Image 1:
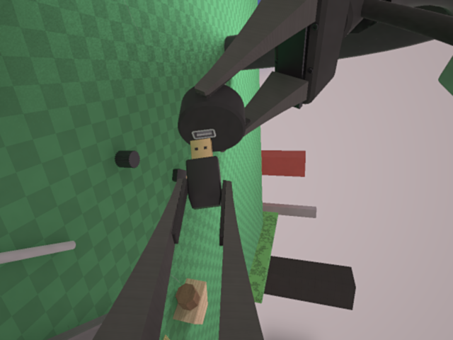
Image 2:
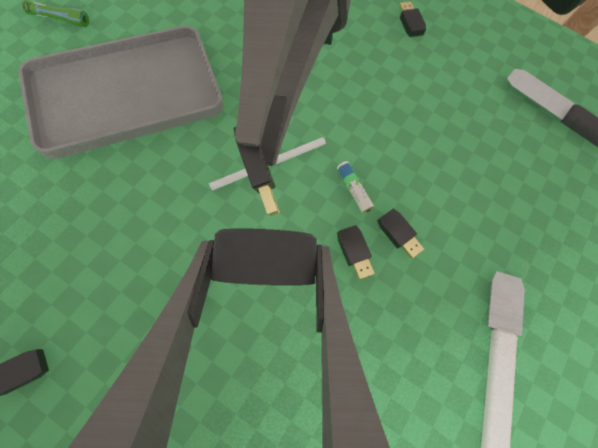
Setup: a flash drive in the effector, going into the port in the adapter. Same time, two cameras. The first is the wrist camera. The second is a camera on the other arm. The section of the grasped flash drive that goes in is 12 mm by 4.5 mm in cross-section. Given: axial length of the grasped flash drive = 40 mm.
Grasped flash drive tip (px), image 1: (200, 140)
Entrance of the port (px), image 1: (203, 134)
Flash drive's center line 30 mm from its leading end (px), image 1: (205, 190)
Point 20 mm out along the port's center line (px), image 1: (202, 158)
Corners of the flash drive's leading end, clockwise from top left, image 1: (190, 140), (210, 137), (211, 140), (191, 143)
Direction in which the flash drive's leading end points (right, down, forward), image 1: [-0.11, -0.96, 0.27]
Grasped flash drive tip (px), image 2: (273, 213)
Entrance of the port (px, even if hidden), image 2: (263, 234)
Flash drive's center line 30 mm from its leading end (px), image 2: (251, 150)
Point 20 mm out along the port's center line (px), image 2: (266, 189)
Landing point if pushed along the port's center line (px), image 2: (272, 234)
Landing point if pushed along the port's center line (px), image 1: (201, 129)
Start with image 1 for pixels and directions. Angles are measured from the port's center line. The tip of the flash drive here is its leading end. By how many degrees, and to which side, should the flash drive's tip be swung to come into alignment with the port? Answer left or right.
9 degrees, right
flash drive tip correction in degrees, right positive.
9
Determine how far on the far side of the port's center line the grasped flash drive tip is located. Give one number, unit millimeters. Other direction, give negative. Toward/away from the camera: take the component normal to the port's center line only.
-3.6
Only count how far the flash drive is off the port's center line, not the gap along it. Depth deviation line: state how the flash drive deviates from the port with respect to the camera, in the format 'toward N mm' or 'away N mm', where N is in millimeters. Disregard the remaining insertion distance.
toward 3.6 mm
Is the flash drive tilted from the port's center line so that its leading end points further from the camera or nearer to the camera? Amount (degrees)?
Nearer, 20 deg
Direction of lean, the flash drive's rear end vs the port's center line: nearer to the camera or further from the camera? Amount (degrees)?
Further, 20 deg
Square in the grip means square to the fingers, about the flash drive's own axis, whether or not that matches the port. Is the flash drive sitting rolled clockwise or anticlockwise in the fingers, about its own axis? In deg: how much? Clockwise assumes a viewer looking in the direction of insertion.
Anticlockwise, 6 deg
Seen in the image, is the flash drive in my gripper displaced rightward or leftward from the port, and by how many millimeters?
Leftward, 1.6 mm
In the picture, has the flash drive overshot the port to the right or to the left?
It has overshot to the left.
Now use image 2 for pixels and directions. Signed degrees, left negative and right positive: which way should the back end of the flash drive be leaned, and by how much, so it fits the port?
+22°
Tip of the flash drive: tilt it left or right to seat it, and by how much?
Left by 22°
